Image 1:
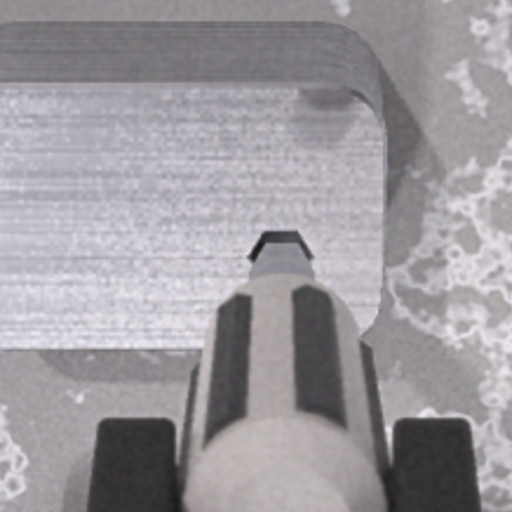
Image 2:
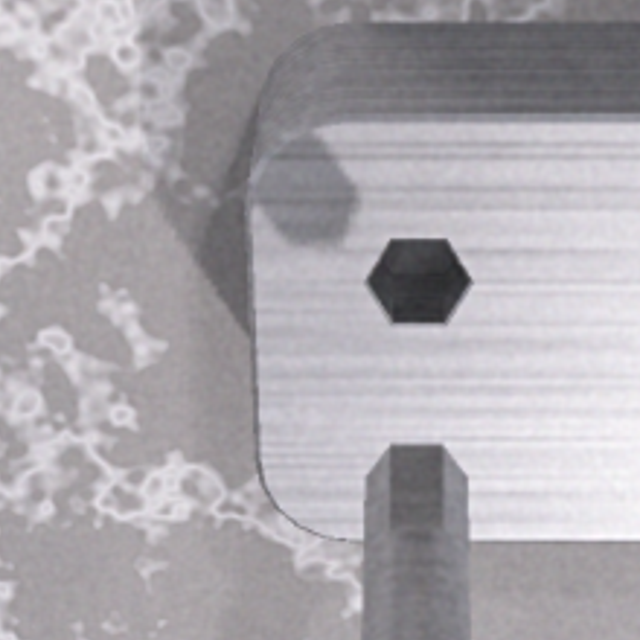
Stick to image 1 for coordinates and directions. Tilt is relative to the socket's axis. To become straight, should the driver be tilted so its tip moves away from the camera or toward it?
It should be tilted so its tip moves toward the camera.
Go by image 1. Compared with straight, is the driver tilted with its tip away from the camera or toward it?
It's tilted with its tip away from the camera.
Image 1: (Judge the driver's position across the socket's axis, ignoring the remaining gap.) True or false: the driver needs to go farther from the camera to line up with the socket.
True
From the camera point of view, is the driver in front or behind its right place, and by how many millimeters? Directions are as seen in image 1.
In front, 7.9 mm
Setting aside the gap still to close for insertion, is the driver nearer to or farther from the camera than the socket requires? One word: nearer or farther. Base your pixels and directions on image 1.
nearer
